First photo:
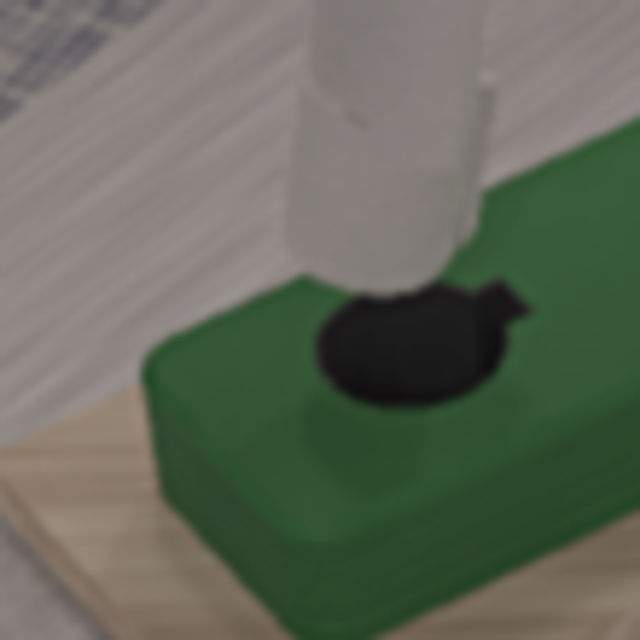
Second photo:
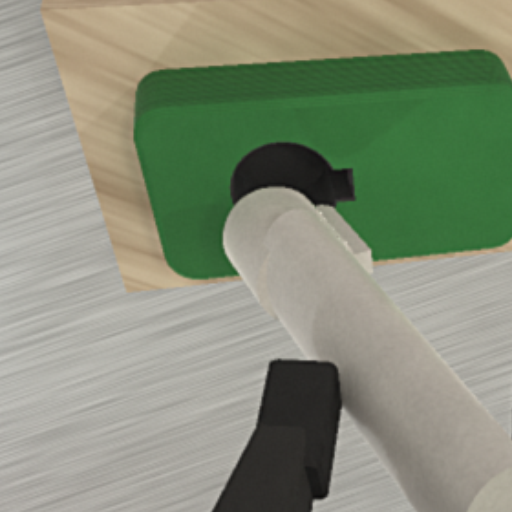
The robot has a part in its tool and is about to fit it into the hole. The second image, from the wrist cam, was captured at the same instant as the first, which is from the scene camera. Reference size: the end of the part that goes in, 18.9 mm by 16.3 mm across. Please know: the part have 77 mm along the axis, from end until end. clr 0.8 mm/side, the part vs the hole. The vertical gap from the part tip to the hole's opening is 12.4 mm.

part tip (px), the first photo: (362, 252)
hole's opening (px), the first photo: (411, 344)
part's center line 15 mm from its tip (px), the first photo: (384, 106)
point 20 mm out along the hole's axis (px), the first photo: (391, 175)
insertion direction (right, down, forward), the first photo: [0.04, 0.61, 0.79]
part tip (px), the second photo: (268, 228)
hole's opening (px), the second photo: (285, 190)
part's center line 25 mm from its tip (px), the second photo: (328, 305)
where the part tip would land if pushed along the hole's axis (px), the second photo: (263, 189)
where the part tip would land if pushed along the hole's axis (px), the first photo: (375, 356)

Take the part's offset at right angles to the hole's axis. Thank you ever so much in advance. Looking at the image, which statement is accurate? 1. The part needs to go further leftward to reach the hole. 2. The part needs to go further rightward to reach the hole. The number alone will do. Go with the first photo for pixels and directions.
2

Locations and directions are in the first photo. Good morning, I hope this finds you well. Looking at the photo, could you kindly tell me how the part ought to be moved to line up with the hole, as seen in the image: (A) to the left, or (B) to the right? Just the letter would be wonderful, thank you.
B

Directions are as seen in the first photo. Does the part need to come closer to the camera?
No.

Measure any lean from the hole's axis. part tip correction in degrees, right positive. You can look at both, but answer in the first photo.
14

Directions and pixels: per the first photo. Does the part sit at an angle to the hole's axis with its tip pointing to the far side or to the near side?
near side

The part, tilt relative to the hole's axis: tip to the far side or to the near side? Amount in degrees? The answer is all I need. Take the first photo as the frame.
10 degrees to the near side

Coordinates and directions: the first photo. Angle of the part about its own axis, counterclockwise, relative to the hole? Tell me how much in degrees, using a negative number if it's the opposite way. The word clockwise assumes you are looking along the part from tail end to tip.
-1
